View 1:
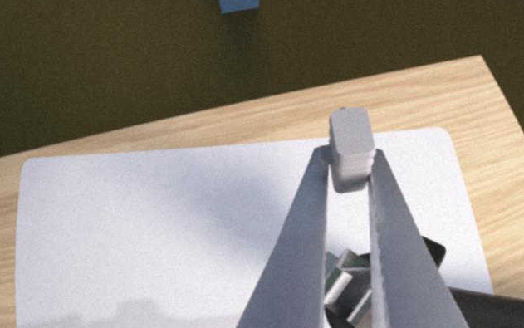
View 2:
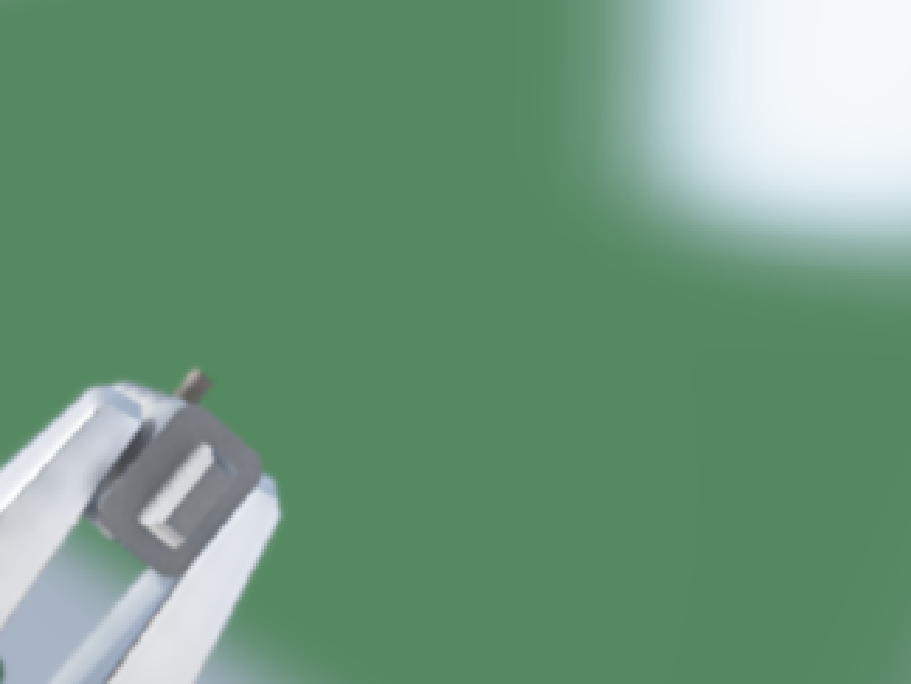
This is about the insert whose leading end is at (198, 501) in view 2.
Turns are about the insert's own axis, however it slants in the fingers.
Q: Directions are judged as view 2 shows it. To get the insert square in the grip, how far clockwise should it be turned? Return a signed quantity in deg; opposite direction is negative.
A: -11

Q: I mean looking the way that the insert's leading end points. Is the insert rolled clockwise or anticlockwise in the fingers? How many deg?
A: anticlockwise, 11°

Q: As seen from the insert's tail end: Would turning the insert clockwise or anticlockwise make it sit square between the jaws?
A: clockwise

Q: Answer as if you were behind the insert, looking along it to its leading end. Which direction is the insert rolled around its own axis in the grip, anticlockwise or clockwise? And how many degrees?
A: anticlockwise, 11°
